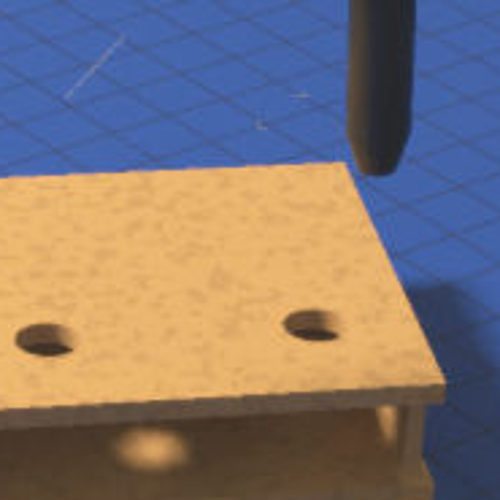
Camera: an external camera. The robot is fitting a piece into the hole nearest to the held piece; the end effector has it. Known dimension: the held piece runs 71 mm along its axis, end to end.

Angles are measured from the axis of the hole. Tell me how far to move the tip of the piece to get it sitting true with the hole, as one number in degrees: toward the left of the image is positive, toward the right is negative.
3°

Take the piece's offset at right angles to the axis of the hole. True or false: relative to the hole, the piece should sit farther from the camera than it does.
False

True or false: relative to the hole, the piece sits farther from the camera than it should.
True

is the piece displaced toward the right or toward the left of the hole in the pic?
toward the right

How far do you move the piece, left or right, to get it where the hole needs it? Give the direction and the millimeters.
8.2 mm left

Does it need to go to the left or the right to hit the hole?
left
